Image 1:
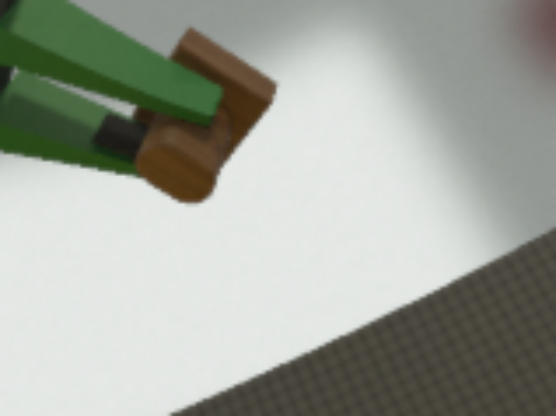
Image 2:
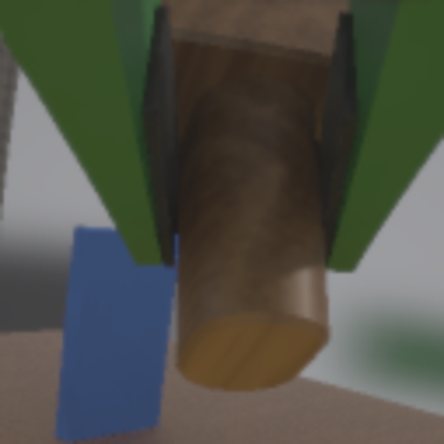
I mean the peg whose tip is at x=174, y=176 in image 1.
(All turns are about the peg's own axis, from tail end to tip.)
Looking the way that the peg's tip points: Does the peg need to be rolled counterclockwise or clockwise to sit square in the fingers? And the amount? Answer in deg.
clockwise, 15°
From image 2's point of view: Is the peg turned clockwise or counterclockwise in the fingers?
clockwise
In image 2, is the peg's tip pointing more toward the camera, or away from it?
toward
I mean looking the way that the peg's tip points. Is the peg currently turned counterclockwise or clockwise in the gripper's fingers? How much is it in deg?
counterclockwise, 15°
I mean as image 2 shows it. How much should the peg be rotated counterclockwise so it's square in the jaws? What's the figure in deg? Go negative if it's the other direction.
15
